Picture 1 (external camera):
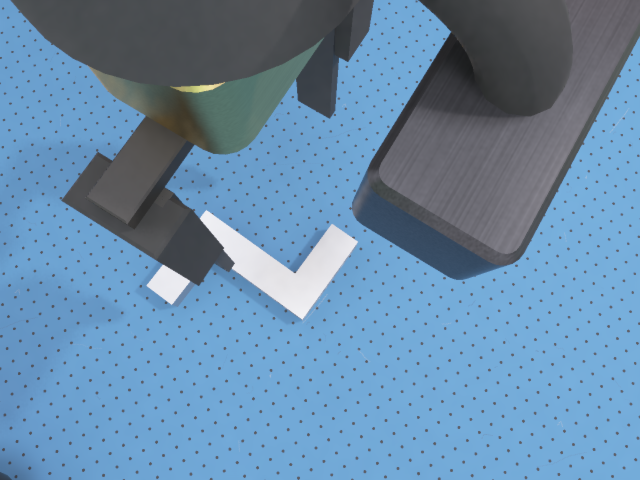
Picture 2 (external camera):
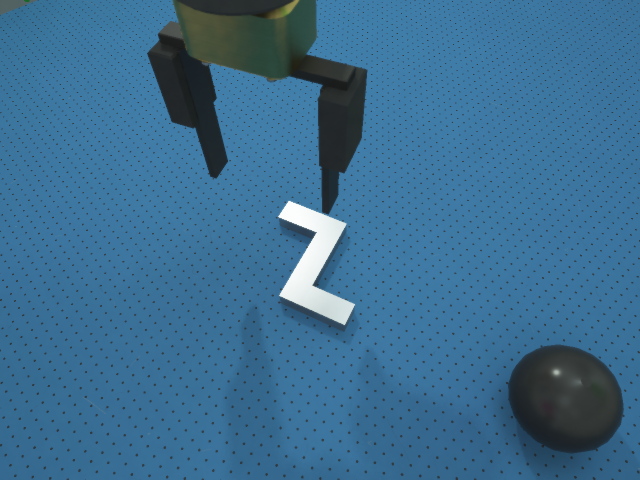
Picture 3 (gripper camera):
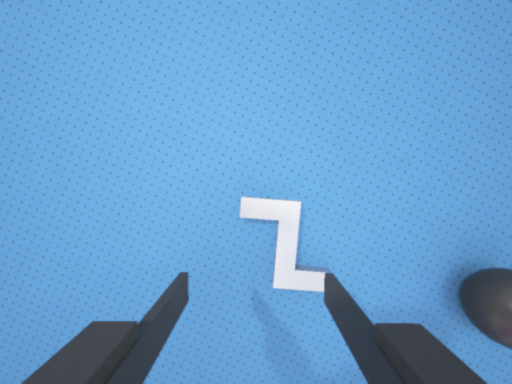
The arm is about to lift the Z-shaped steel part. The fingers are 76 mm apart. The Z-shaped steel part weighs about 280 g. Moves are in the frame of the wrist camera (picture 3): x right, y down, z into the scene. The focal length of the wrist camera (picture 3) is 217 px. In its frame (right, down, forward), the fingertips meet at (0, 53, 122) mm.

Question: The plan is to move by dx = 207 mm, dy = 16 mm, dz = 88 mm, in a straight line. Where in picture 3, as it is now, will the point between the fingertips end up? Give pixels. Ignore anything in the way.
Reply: (470, 263)

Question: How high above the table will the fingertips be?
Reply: 1 mm

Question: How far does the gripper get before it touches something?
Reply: About 163 mm

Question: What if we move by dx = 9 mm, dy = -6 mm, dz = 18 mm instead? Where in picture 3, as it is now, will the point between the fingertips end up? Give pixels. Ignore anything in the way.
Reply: (269, 265)

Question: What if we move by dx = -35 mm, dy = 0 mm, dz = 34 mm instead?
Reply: (207, 266)

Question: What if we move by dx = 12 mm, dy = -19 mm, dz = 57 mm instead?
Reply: (270, 233)

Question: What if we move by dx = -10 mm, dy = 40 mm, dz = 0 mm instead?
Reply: (238, 357)

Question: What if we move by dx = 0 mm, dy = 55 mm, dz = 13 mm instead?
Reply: (256, 367)

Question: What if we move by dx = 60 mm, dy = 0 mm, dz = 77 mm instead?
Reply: (321, 250)

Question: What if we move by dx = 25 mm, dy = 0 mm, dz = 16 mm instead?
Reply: (295, 276)

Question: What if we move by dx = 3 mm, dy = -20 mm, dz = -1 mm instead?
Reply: (261, 251)
